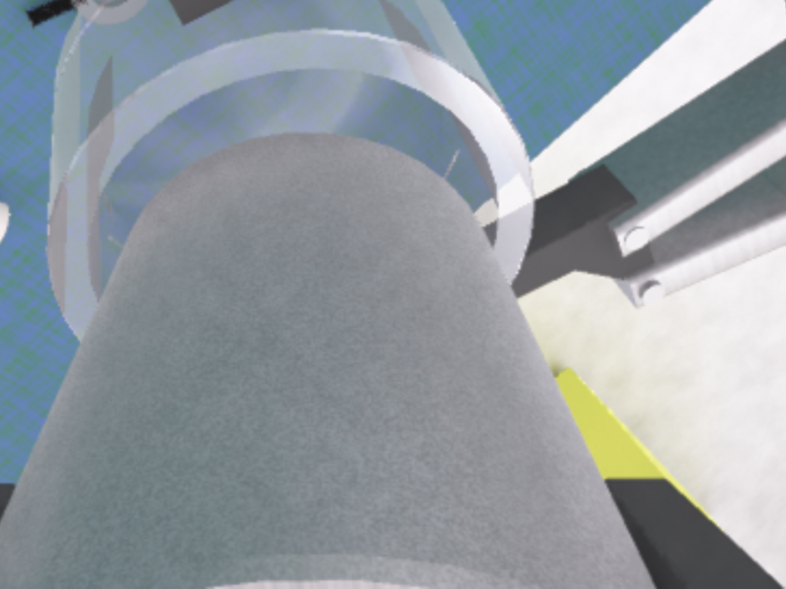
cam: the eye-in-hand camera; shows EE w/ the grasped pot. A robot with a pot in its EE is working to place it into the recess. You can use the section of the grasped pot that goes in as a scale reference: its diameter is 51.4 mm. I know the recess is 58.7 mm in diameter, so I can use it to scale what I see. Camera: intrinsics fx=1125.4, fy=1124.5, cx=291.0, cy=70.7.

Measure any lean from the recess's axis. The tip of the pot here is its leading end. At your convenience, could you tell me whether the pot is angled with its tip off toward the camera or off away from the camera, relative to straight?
Away
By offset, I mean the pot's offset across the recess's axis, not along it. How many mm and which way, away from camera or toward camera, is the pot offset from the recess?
2.6 mm away from the camera.
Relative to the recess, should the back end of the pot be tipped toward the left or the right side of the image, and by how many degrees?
Toward the right side, 8 degrees
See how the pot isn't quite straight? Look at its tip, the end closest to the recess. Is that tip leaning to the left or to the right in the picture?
Right
